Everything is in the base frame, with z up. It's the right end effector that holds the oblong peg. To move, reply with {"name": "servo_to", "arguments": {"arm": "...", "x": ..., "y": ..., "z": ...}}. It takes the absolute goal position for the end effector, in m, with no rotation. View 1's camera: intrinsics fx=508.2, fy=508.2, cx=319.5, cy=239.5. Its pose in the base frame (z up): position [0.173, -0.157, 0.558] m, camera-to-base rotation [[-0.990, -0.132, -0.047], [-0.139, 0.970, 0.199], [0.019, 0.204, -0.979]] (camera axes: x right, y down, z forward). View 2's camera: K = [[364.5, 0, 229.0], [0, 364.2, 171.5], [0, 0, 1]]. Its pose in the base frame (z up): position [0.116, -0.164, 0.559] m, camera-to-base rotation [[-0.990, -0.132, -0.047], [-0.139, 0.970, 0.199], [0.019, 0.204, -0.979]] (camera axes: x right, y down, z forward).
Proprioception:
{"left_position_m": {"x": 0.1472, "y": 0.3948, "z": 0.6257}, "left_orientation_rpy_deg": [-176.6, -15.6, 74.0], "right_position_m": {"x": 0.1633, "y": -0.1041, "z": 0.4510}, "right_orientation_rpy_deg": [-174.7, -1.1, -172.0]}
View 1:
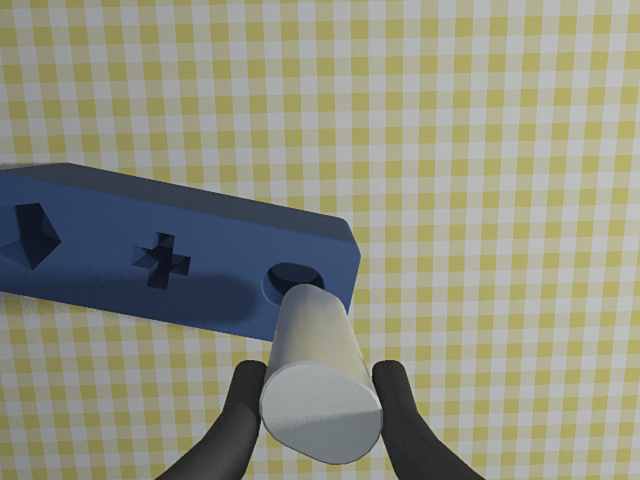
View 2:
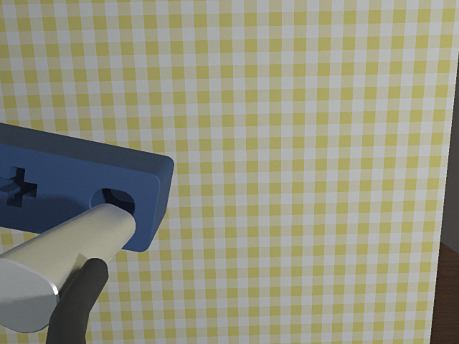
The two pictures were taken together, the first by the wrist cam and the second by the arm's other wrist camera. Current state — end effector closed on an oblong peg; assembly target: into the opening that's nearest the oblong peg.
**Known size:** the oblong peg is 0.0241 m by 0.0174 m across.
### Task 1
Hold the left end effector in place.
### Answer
{"name": "servo_to", "arguments": {"arm": "left", "x": 0.1472, "y": 0.3948, "z": 0.6257}}
